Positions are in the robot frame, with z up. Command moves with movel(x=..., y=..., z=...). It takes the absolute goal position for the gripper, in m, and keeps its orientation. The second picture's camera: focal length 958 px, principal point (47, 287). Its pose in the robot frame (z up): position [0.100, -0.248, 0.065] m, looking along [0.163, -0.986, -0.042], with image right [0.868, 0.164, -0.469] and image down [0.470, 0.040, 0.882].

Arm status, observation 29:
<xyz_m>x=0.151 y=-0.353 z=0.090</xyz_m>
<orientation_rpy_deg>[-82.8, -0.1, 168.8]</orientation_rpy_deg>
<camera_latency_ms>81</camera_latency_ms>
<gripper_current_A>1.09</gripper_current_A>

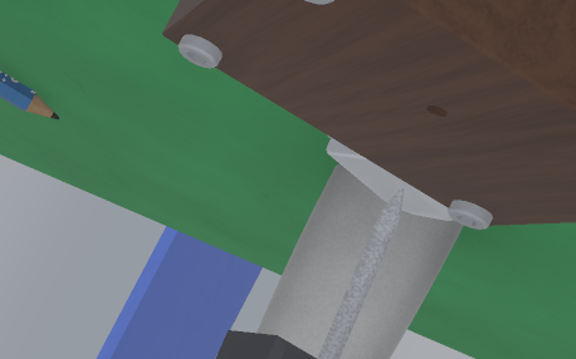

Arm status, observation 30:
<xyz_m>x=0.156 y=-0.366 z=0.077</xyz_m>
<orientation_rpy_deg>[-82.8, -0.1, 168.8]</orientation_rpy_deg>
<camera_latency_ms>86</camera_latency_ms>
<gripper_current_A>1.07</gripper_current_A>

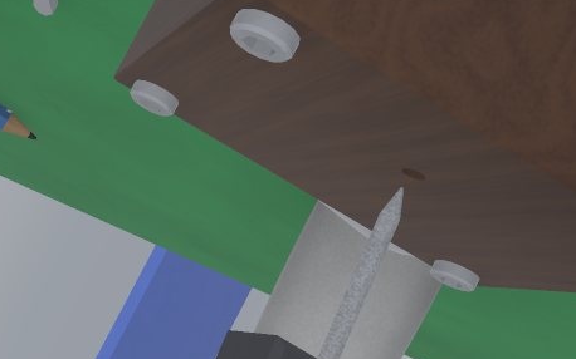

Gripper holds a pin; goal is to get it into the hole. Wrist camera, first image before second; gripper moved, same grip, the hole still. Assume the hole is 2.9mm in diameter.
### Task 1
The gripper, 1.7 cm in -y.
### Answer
movel(x=0.156, y=-0.383, z=0.077)
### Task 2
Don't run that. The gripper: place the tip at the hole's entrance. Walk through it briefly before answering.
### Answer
Now at x=0.156 y=-0.366 z=0.077
Move by x=0.000 y=0.001 z=-0.002
x: 0.156 + 0.000 = 0.156
y: -0.366 + 0.001 = -0.365
z: 0.077 - 0.002 = 0.075
Answer: movel(x=0.156, y=-0.365, z=0.075)
